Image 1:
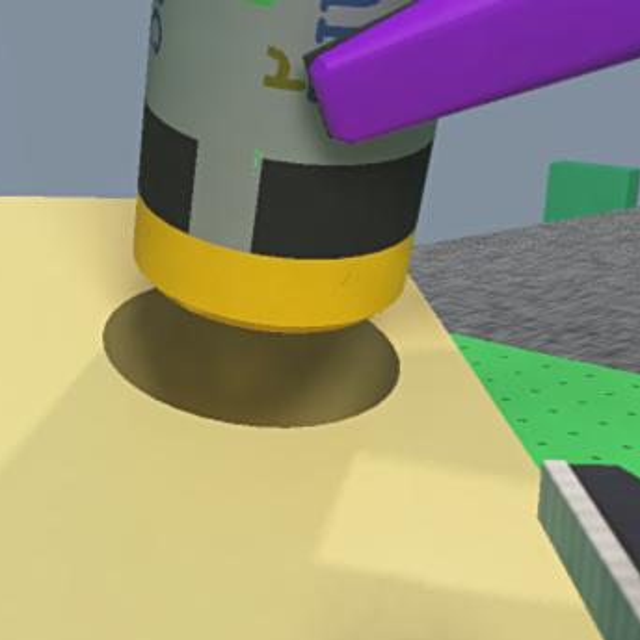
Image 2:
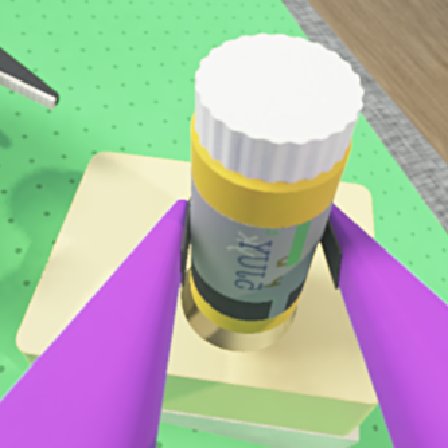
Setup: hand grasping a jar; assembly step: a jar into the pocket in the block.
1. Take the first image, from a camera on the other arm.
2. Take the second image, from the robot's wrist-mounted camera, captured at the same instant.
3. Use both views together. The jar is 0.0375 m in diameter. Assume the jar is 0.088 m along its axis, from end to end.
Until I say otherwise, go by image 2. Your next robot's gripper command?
It's lined up and straight, so slide it straight in.
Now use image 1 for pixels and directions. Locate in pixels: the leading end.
(267, 273)
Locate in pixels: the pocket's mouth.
(251, 346)
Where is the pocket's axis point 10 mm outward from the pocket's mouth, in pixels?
(260, 283)
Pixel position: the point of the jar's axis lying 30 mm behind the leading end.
(297, 60)
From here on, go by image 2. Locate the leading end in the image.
(245, 282)
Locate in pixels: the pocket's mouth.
(239, 293)
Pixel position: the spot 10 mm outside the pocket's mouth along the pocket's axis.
(241, 280)
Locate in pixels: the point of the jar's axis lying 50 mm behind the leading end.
(260, 192)
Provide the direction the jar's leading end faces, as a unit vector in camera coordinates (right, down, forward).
[-0.06, 0.67, 0.74]
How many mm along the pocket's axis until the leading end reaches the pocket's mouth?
10.7 mm
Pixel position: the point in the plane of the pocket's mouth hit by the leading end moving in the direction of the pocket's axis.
(243, 297)
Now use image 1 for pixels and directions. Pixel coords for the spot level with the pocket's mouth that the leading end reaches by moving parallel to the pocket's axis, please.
(258, 341)
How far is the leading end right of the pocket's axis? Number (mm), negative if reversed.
+0.7
